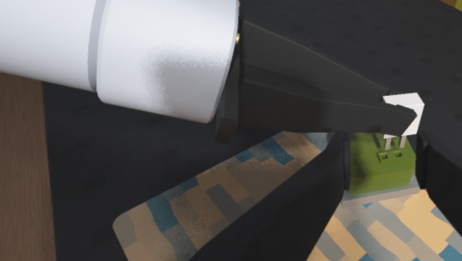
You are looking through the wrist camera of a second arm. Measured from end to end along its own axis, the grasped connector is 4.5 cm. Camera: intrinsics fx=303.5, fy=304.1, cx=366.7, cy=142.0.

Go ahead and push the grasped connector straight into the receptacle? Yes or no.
Yes. It's lined up and straight, so slide it straight in.
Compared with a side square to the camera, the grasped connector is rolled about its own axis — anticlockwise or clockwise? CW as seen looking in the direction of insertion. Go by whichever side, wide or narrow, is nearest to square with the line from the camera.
anticlockwise
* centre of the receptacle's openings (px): (391, 154)
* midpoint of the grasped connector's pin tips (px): (393, 147)
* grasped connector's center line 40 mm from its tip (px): (402, 106)
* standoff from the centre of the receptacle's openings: 9.0 mm
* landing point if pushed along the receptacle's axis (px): (391, 155)
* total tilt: 0°
